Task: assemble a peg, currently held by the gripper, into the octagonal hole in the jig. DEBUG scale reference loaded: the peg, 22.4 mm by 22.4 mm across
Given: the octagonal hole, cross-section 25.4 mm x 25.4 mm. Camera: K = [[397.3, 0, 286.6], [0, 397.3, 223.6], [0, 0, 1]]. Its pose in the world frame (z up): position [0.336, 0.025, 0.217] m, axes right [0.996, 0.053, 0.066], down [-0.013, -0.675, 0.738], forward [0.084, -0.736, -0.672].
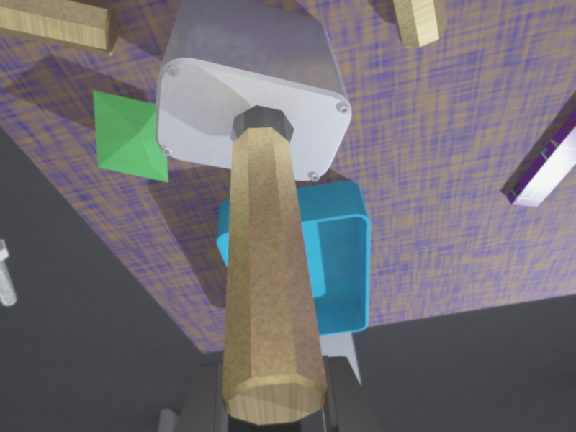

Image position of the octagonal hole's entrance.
(262, 133)
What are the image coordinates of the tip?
(261, 151)
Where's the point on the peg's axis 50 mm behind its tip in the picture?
(266, 237)
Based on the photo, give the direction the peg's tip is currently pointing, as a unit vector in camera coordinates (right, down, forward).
[-0.08, -0.68, 0.73]
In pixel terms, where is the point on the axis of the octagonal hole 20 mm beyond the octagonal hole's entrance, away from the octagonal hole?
(263, 164)
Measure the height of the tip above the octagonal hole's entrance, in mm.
9 mm
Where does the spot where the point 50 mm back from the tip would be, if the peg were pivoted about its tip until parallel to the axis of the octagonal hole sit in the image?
(264, 246)
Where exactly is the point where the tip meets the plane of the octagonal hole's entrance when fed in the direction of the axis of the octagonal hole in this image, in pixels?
(260, 137)
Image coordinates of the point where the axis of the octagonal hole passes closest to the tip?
(262, 147)
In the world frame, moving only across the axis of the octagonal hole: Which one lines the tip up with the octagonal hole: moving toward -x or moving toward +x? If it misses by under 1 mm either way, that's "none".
none
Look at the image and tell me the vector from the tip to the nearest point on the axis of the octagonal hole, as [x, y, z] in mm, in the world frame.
[0.7, 1.8, 0.0]
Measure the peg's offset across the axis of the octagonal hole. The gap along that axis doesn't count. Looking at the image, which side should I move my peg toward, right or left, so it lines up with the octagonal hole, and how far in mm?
Right, 1 mm
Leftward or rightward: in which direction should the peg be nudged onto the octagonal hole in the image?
Rightward
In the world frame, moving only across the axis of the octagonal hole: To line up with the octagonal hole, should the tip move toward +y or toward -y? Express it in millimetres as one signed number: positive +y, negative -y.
2
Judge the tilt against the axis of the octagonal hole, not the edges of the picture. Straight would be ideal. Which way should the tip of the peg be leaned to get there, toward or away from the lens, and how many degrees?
Toward the lens, 5°
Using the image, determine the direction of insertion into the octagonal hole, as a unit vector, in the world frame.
[0.00, 0.00, -1.00]
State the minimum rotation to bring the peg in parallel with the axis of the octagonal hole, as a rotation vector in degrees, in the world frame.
[5, 0, 0]
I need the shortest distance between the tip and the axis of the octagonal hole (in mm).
2 mm
